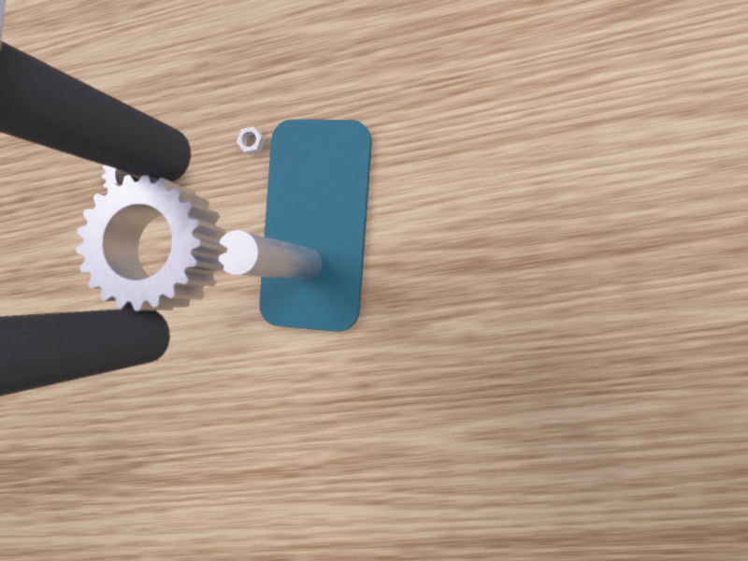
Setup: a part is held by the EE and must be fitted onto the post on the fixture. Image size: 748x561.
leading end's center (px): (169, 248)
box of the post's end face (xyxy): [216, 230, 257, 274]
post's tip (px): (236, 252)
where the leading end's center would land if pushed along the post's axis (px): (238, 258)
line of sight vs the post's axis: 26 degrees
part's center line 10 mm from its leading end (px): (143, 243)
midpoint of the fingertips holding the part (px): (158, 246)

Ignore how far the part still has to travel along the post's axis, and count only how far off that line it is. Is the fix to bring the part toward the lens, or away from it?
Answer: Away from the lens, 1 mm.
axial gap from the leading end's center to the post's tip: 35 mm
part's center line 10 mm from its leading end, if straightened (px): (142, 244)
